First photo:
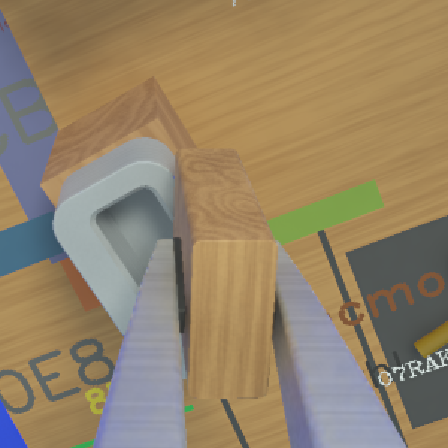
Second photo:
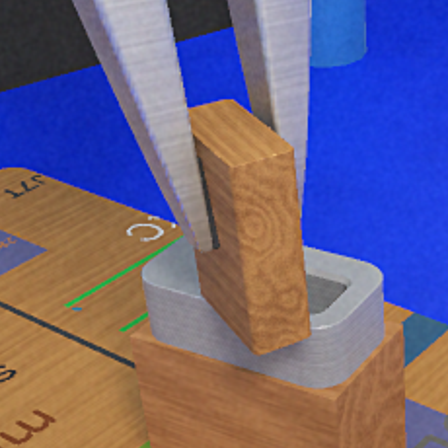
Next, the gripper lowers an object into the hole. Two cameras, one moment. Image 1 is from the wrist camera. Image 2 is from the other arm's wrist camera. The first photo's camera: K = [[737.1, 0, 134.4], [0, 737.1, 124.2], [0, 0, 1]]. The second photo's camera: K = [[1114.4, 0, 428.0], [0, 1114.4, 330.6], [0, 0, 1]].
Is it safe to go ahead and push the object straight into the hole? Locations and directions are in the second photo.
Not yet. Twist the object 31° anticlockwise, as seen from its back end. Shift the object 0.67 cm to the right and 1.86 cm further from the camera. Then push it straight in.
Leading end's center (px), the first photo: [204, 212]
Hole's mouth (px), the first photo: [155, 257]
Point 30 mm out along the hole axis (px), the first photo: [157, 315]
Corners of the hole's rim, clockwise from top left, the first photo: [90, 218], [148, 186], [217, 294], [161, 323]
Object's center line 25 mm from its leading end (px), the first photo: [215, 255]
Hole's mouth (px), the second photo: [275, 280]
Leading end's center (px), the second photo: [254, 313]
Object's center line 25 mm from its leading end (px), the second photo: [244, 234]
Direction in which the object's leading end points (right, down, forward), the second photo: [0.02, 0.82, 0.57]
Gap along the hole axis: 0.16 cm
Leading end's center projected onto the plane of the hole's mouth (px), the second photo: [255, 318]
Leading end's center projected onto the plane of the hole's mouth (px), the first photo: [204, 209]
